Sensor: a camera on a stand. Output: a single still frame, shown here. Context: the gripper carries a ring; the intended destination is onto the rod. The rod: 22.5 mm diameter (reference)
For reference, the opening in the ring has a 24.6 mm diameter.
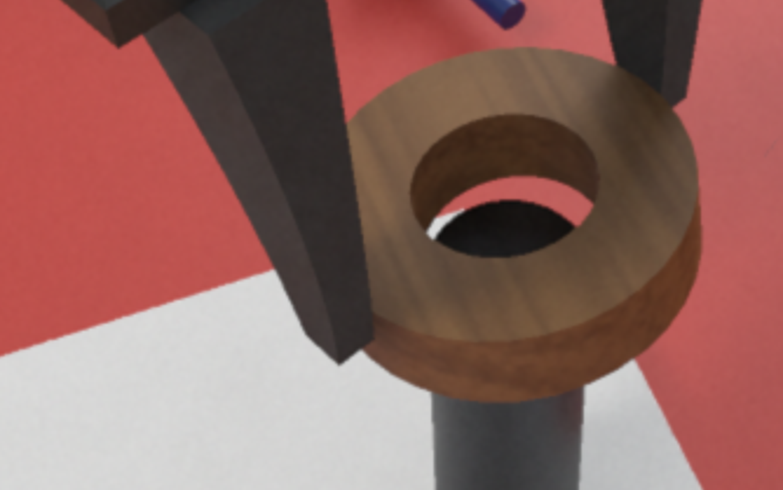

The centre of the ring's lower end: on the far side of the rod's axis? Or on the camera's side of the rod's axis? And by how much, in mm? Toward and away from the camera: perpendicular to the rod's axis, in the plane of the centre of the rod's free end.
0.1 mm to the far side

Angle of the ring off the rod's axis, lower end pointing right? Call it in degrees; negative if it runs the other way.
6

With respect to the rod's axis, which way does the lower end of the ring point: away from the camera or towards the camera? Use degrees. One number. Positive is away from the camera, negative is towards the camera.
-3

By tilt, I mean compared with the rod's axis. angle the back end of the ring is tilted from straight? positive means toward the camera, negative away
-3°

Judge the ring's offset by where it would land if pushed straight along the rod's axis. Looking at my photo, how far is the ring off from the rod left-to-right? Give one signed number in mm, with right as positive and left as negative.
+0.8 mm

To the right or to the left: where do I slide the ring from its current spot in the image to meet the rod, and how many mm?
To the left, 0.8 mm
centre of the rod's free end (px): (509,265)
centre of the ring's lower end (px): (514,246)
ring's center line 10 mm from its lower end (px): (506,196)
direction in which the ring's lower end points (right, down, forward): [0.07, 0.74, 0.67]
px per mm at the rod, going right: 7.4
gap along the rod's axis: 4.3 mm
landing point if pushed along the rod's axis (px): (514,265)
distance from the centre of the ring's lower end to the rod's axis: 0.8 mm
